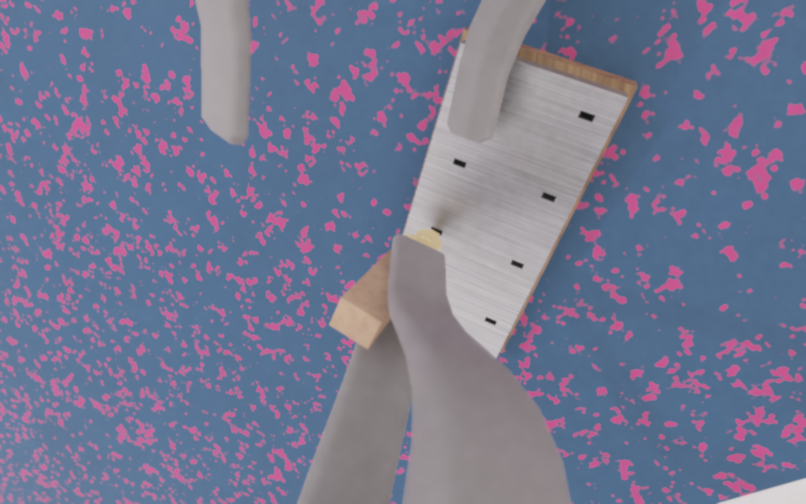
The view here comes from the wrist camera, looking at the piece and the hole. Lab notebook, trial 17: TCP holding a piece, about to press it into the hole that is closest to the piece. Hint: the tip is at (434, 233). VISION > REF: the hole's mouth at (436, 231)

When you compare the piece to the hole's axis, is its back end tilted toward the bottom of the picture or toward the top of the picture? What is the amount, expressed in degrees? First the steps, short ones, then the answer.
Tip at (434, 233)
50 mm back along its center line: (375, 299)
If it were straight, that would be at (379, 314)
The difference has a component of 13.2 px toward the top of the picture
At about 3.36 px/mm, that's 13.2 / 3.36 = 3.9 mm
Its back end leans asin(3.9 / 50) = 4° that way, so its tip points toward the bottom of the picture
Final answer: up, 4°

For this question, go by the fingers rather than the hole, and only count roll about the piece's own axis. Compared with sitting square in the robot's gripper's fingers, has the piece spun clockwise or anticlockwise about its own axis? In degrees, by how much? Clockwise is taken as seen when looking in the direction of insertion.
anticlockwise, 7°

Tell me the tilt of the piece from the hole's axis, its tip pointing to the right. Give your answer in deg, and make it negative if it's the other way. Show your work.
Tip at (434, 233)
50 mm back along its center line: (375, 299)
If it were straight, that would be at (379, 314)
The difference has a component of 3.4 px to the left
At about 3.81 px/mm, that's 3.4 / 3.81 = 0.9 mm
Its back end leans asin(0.9 / 50) = 1° that way, so its tip points to the right
Final answer: +1
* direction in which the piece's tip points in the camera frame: [0.35, -0.36, 0.86]
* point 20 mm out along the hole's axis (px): (418, 257)
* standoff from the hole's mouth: 1.6 mm
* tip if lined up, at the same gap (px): (435, 233)
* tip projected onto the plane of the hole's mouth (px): (436, 231)
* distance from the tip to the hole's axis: 0.1 mm
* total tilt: 5°
